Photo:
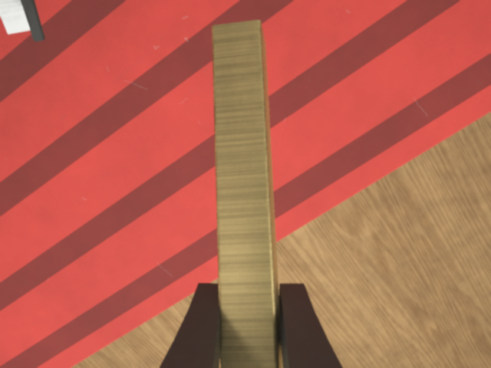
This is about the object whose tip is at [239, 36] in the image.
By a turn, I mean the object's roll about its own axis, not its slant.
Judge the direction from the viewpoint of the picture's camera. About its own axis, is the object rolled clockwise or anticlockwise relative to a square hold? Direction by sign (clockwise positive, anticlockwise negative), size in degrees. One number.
-8

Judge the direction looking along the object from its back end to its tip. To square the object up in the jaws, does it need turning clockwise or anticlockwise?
Clockwise
